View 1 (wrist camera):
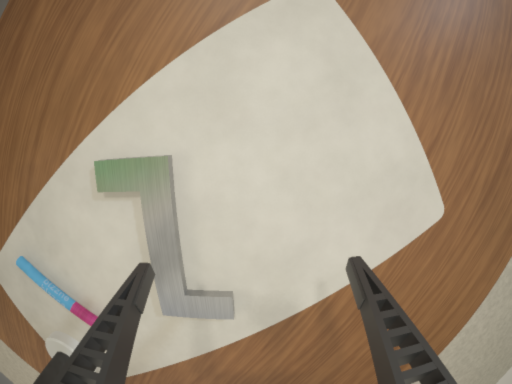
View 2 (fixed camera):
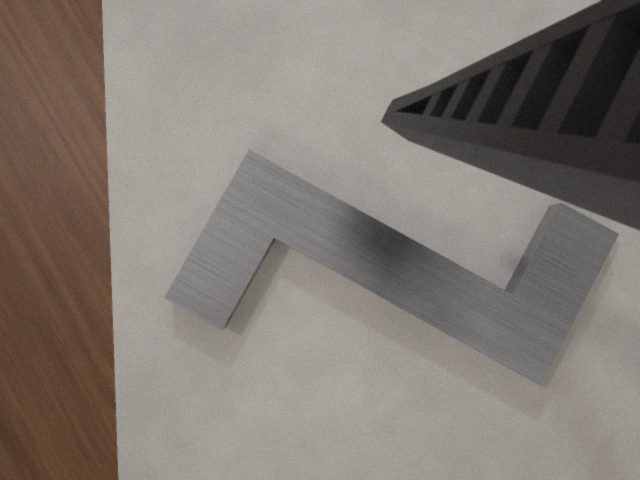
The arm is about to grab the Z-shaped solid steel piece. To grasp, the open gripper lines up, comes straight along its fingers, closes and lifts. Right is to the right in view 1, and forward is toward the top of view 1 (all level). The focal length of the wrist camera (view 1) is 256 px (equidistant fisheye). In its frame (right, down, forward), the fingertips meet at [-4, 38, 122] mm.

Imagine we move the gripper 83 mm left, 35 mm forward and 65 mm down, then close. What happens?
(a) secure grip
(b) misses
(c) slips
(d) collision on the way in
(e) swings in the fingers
b
